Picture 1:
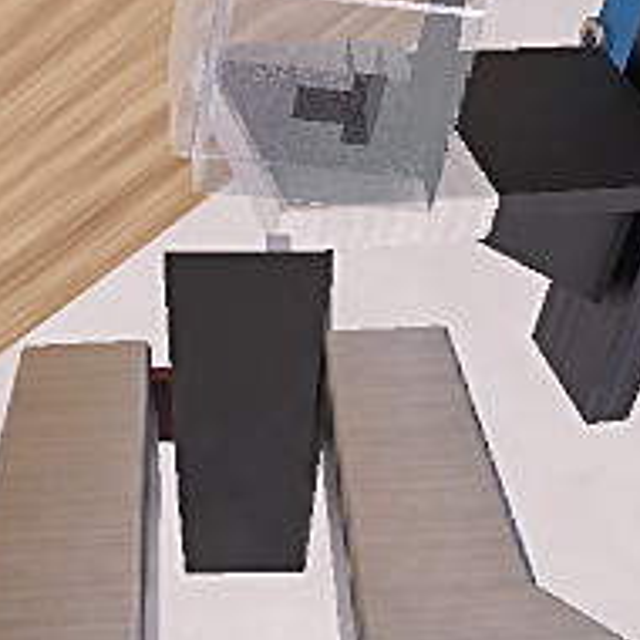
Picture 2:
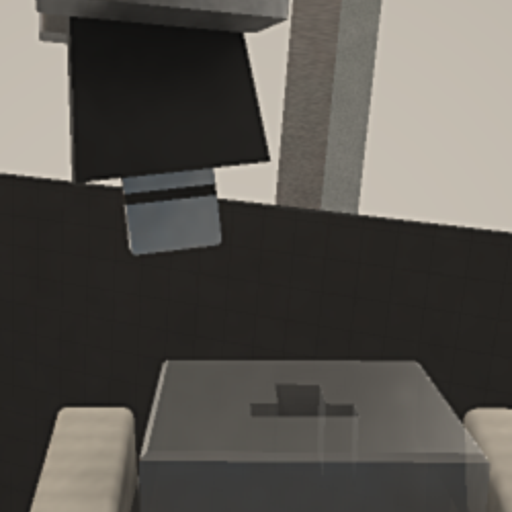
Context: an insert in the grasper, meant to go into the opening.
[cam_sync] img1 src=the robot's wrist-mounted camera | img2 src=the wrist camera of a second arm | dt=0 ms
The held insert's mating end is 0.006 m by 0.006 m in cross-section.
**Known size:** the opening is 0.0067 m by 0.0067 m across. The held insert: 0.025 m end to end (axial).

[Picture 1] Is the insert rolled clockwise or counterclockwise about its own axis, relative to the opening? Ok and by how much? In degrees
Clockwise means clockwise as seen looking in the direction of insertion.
counterclockwise, 11 deg
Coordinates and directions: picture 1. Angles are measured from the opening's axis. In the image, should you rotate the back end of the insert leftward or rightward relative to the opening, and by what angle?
Rightward, 5°
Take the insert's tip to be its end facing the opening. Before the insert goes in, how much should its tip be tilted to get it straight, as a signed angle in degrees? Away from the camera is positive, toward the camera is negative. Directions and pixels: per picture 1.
+5°
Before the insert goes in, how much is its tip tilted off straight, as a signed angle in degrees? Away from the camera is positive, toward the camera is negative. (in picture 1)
-5°
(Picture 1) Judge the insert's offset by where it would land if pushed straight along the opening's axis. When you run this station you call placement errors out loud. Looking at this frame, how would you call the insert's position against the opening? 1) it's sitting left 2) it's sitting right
1
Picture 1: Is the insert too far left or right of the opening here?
left
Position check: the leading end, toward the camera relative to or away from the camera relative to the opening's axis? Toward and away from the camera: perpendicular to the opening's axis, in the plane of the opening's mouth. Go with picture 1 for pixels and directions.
away
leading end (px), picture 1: (251, 262)
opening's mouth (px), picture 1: (336, 107)
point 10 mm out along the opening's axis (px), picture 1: (350, 184)
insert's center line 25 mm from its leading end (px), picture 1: (243, 532)
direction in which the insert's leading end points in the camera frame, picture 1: [0.00, -0.69, 0.72]
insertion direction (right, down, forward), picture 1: [-0.08, -0.62, 0.78]
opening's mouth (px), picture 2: (300, 399)
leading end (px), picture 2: (171, 246)
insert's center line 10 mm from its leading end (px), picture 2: (154, 96)
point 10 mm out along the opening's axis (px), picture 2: (305, 247)
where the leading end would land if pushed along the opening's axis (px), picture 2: (173, 373)
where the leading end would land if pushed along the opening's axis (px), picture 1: (245, 189)
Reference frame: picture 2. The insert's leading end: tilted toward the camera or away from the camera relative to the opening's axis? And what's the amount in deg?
toward, 4 deg
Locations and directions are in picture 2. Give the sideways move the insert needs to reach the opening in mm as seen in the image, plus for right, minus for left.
+9 mm
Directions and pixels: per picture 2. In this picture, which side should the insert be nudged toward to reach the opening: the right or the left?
It should be nudged toward the right.
